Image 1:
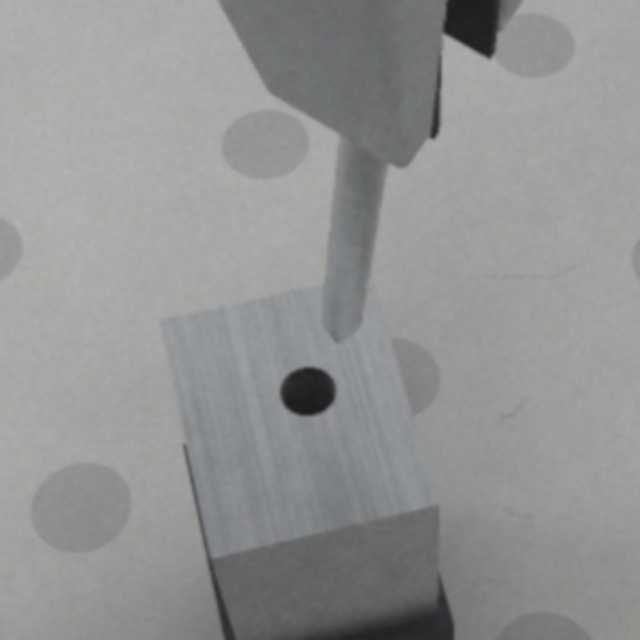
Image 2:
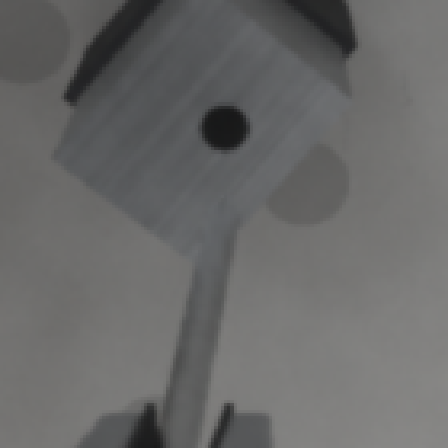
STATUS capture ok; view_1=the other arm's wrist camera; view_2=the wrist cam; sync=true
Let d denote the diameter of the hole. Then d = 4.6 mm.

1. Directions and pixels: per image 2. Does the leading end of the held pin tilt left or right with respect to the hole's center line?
right
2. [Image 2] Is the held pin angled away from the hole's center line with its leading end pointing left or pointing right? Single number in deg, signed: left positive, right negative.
-3.3
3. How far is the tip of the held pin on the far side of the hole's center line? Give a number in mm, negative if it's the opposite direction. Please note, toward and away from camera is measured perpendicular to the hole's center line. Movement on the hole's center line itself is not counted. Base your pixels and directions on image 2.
3.4
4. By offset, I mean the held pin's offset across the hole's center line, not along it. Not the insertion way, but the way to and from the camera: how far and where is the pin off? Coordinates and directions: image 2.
3.4 mm too far from the camera
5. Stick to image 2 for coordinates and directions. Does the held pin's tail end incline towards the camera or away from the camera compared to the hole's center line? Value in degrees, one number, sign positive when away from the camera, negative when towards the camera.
10.8
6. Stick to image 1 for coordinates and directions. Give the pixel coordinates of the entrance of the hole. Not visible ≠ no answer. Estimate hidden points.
[308, 391]
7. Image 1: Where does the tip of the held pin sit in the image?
[338, 341]
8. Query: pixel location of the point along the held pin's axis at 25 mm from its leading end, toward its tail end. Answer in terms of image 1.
[360, 179]
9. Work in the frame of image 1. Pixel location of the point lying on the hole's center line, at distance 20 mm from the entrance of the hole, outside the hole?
[287, 246]
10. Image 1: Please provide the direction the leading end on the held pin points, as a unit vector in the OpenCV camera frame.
[-0.10, 0.31, 0.95]
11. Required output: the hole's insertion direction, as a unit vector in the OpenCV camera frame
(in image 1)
[0.01, 0.46, 0.89]
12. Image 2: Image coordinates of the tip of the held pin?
[227, 195]
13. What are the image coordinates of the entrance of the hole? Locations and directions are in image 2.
[225, 128]
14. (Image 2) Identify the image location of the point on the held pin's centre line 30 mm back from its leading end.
[187, 391]
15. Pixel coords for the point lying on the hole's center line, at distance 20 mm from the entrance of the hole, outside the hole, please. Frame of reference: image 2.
[219, 191]
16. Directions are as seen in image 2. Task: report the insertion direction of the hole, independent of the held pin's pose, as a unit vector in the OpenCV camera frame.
[-0.18, -0.22, 0.96]
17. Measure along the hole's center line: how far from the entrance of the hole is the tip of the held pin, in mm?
10.3 mm
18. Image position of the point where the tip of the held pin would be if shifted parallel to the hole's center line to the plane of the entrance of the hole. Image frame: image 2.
[229, 162]
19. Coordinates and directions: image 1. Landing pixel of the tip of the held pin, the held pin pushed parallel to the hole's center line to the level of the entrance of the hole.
[345, 409]
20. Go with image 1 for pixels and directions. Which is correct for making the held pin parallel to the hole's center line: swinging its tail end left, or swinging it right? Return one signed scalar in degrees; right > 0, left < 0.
-4.7
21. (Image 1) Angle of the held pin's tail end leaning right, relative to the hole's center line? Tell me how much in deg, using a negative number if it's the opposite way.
4.7
